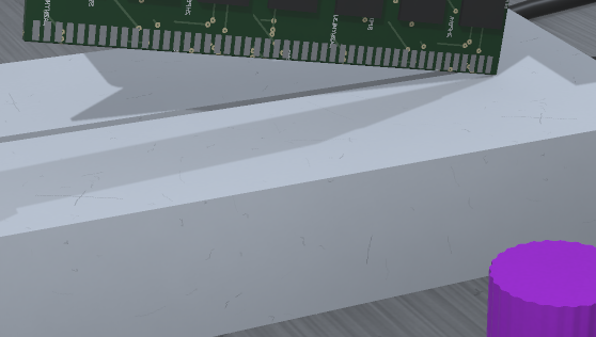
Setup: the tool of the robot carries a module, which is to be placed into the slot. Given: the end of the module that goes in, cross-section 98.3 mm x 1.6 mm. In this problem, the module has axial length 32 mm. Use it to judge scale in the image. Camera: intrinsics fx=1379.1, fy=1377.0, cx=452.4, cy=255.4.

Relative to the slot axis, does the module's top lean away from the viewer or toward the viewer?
away
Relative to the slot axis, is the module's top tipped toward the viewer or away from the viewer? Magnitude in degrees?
away, 9 degrees
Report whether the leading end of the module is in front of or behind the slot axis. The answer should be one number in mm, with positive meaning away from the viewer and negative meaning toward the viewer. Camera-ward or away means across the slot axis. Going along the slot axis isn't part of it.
-2
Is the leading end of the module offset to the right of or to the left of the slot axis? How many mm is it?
right, 9 mm
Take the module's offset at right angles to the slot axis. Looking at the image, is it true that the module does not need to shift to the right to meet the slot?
Yes
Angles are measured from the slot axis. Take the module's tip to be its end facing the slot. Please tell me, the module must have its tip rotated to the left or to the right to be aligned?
To the right.
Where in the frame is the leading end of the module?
(279, 59)
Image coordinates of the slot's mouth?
(233, 104)
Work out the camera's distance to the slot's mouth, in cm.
28.2 cm
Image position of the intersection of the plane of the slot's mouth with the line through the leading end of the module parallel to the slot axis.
(281, 107)
